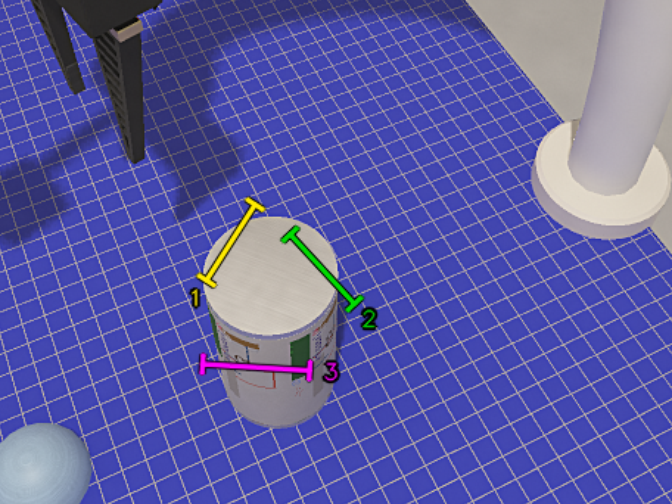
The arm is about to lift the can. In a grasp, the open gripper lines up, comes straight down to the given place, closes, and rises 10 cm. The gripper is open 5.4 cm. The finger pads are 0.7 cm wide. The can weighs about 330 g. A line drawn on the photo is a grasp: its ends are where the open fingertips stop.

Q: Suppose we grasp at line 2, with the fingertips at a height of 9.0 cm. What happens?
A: It slips out as the fingers close.
